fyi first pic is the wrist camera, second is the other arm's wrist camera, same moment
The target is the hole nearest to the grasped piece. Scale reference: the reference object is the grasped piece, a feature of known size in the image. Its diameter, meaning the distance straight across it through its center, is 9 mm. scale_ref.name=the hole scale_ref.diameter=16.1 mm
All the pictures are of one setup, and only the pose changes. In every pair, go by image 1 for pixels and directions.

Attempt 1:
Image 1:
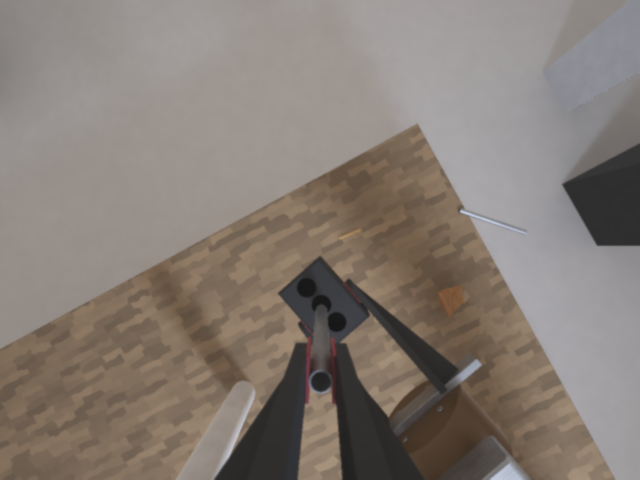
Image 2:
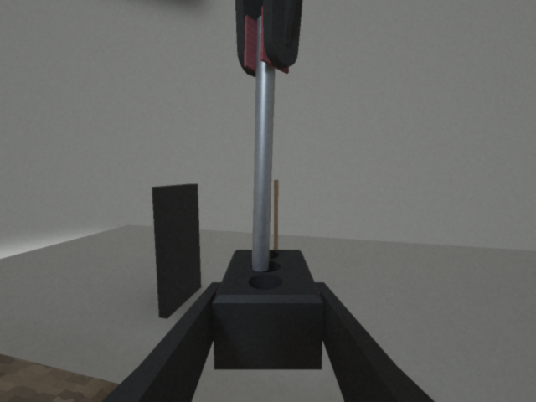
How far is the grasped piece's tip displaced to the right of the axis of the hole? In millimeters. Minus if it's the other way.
-0.1
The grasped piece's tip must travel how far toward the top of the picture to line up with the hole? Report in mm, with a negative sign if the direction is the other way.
+4.3

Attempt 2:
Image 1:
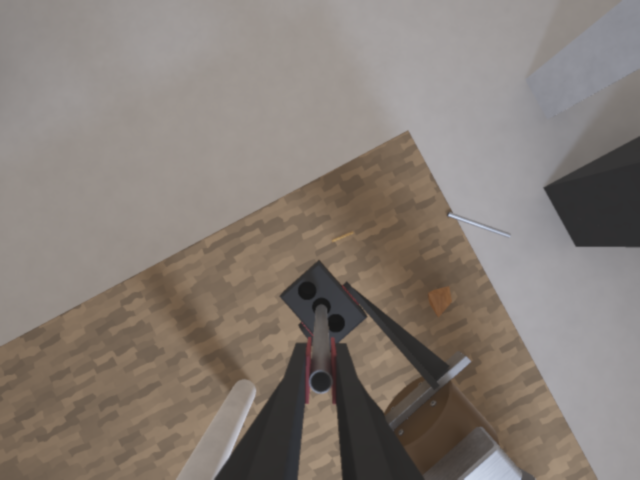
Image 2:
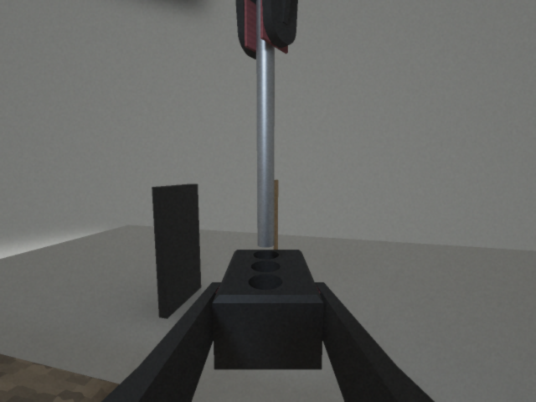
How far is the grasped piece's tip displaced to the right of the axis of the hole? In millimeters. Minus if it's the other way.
0.0
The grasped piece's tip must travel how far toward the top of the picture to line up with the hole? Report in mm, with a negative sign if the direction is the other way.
0.0

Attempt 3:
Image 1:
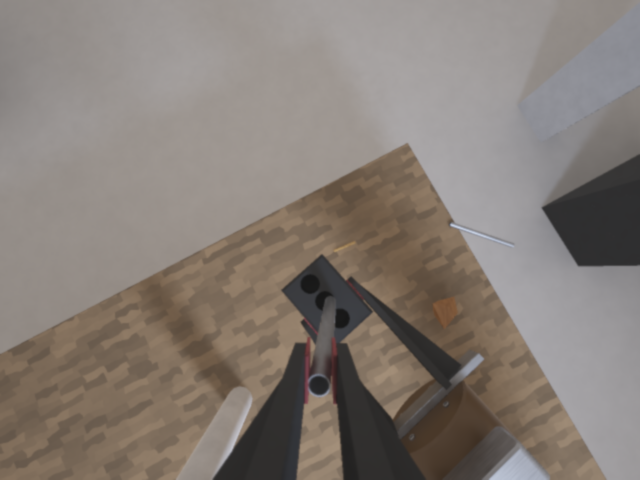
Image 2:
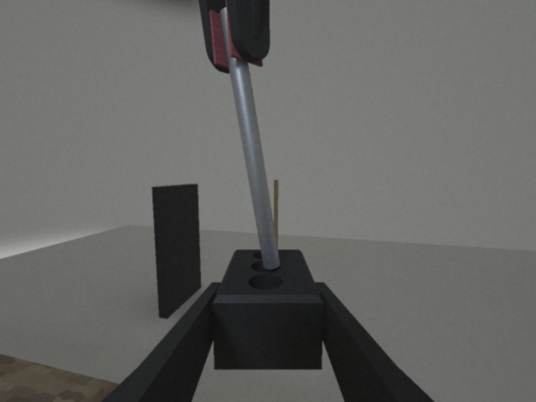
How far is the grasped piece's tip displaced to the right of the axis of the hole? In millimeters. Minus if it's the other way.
+4.5
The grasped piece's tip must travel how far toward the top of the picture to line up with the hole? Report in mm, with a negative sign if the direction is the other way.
+0.2

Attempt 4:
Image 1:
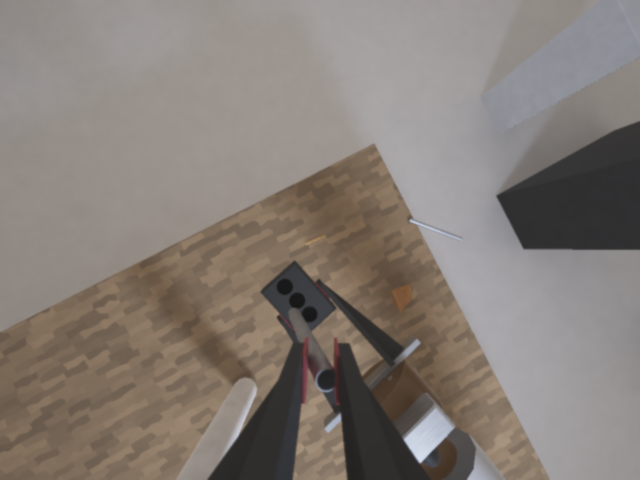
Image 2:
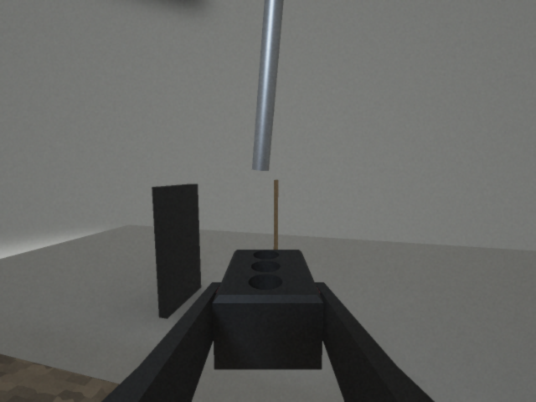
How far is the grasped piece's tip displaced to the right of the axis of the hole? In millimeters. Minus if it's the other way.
-3.3
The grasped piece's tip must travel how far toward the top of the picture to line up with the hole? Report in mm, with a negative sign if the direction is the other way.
+0.6
